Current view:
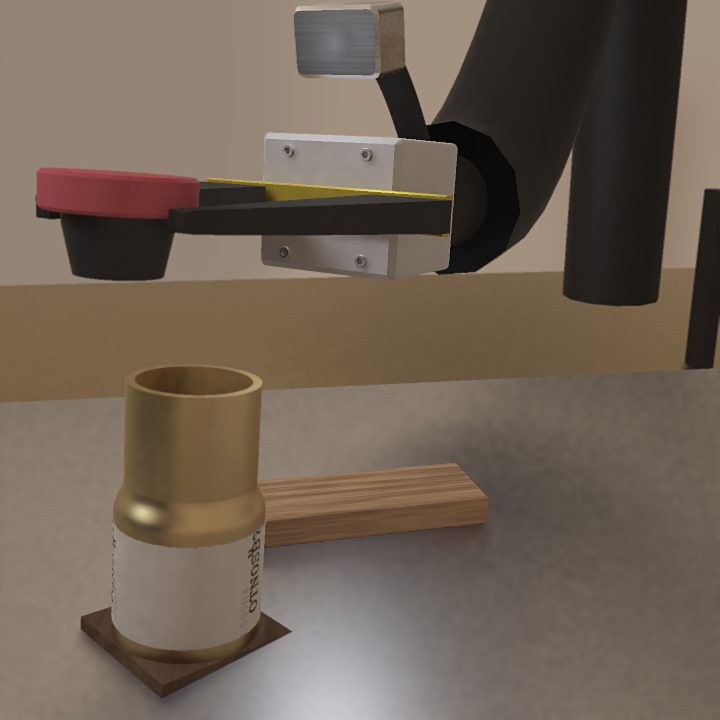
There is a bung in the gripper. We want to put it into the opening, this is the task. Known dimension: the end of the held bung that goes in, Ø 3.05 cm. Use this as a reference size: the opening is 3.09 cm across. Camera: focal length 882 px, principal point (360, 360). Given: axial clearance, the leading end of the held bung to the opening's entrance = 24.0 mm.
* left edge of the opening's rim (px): (134, 378)
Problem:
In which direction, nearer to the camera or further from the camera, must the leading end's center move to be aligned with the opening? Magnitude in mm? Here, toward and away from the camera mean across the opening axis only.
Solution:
nearer, 22.8 mm
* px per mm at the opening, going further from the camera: 0.9
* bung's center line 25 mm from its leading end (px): (119, 183)
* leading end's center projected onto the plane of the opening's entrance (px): (117, 358)
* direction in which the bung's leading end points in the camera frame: [-0.07, 0.97, 0.22]
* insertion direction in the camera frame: [-0.07, 0.97, 0.22]
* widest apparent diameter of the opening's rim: 118 px
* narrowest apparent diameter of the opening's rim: 29 px
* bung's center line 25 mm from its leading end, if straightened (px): (119, 183)
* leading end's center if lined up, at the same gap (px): (197, 290)
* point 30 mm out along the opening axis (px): (198, 266)
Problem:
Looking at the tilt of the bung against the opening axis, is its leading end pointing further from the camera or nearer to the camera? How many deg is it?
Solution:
0 degrees
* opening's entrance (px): (194, 379)
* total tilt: 0 degrees
